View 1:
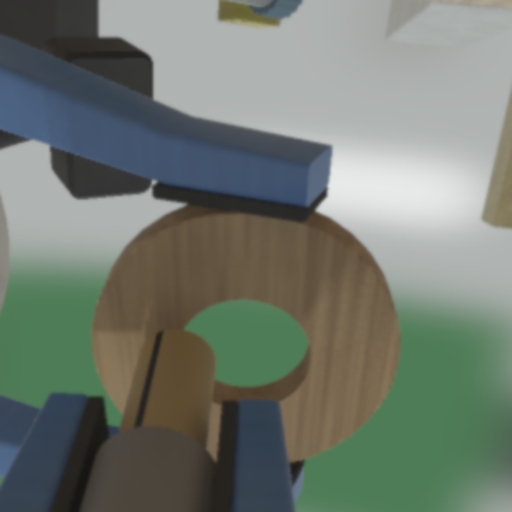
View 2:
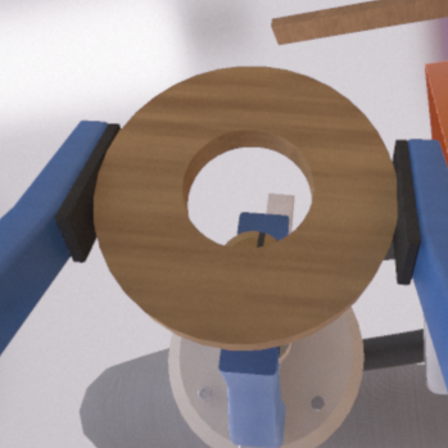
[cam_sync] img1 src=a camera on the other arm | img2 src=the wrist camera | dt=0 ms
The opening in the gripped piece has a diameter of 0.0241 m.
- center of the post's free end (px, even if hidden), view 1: (178, 355)
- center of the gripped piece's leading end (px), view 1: (243, 357)
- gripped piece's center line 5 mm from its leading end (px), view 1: (244, 342)
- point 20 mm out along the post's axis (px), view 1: (189, 298)
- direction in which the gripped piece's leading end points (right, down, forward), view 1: [-0.06, 0.62, -0.79]
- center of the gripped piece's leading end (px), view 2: (250, 200)
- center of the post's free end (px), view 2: (251, 261)
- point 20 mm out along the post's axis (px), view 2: (245, 224)
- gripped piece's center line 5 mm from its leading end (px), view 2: (248, 190)
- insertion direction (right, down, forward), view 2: [-0.03, 0.48, 0.88]
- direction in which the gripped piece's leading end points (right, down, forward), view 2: [-0.03, 0.49, 0.87]
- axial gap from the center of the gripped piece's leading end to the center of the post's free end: 2.0 mm
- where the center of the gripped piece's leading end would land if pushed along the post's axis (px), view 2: (250, 204)
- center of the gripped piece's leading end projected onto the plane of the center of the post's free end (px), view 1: (243, 364)
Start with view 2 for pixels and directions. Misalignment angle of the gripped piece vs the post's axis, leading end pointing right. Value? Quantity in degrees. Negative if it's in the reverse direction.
0
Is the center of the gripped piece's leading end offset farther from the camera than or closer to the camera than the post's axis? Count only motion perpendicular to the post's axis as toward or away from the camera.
farther
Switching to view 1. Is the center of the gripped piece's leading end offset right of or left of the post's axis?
right
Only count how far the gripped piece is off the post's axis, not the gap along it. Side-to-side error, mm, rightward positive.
11.6 mm
